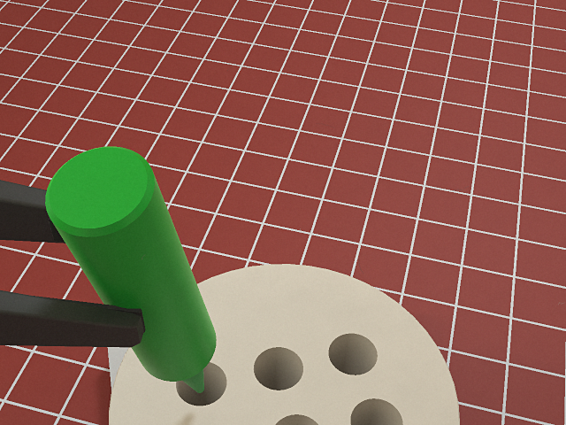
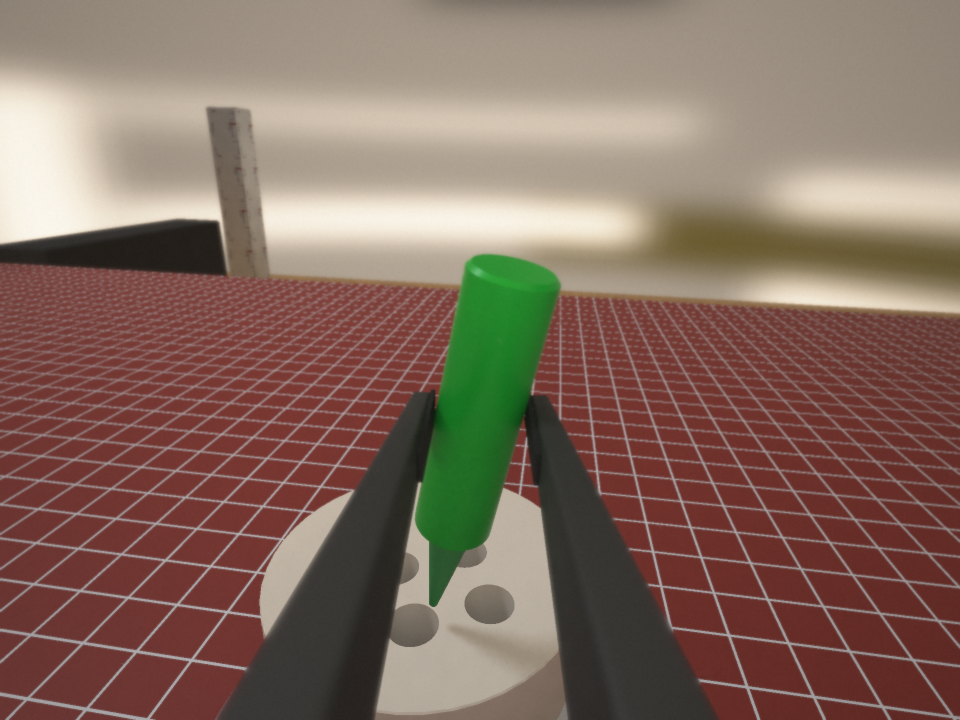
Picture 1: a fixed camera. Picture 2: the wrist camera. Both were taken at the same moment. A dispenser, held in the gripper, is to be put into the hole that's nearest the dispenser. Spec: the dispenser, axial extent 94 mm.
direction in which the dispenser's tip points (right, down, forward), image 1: [0.09, 0.55, 0.83]
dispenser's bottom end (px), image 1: [199, 388]
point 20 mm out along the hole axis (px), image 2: [410, 565]

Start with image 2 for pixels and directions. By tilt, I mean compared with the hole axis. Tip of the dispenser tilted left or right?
Left
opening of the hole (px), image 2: [412, 624]
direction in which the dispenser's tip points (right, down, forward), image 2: [-0.20, 0.88, 0.43]
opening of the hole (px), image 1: [201, 383]
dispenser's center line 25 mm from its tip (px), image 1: [181, 351]
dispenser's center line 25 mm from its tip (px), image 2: [450, 534]
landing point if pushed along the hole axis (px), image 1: [201, 401]
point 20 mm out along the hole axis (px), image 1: [197, 342]

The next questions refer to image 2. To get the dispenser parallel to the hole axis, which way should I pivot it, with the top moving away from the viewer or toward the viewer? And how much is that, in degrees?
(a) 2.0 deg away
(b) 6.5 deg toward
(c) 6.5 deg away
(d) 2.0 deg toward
c
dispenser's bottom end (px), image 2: [433, 603]
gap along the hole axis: 6.5 mm
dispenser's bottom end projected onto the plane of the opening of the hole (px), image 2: [433, 621]
